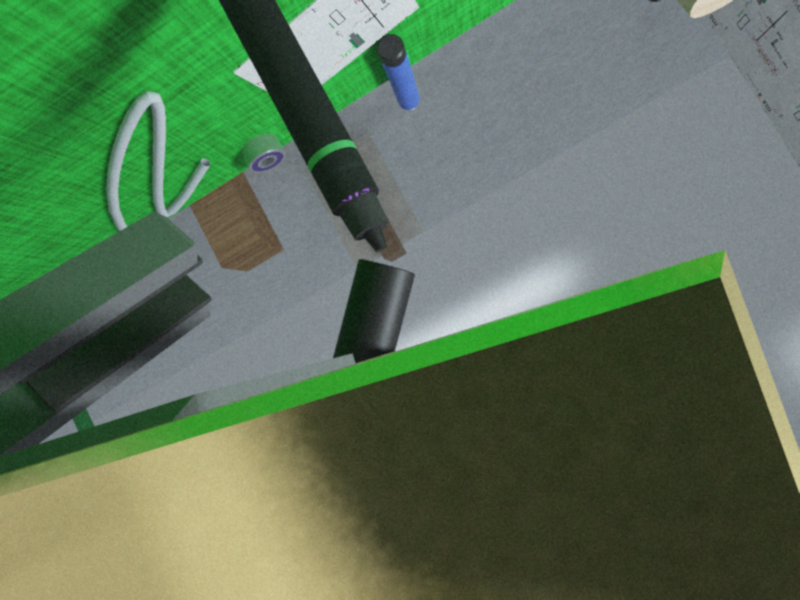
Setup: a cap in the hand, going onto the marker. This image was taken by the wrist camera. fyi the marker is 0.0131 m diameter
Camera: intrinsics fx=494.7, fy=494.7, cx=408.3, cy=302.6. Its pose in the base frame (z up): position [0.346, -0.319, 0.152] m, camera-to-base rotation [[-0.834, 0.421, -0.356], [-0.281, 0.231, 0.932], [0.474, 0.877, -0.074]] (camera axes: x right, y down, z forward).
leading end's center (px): (387, 266)
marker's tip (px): (381, 249)
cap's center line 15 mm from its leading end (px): (373, 317)
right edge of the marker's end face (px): (387, 246)
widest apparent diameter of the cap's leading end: 59 px
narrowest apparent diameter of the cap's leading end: 3 px
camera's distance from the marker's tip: 15.3 cm
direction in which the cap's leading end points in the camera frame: [0.25, -0.97, -0.01]
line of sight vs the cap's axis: 87°
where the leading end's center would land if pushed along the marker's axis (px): (375, 244)
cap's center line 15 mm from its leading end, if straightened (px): (412, 312)
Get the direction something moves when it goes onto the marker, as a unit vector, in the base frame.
[0.00, 0.00, -1.00]
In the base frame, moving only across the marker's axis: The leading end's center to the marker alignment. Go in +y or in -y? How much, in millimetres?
+y, 9.8 mm
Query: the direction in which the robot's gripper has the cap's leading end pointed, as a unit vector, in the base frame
[-0.62, -0.30, -0.73]
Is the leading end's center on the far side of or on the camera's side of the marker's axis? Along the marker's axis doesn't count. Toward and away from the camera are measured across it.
camera's side
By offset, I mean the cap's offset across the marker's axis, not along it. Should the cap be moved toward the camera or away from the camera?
away from the camera
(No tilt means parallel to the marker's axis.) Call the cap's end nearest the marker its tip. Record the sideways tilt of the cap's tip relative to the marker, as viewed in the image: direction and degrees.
Right, 43°
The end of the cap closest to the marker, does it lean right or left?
It leans right.
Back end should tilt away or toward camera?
toward
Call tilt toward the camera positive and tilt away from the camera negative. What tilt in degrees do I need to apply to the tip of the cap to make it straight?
-5°
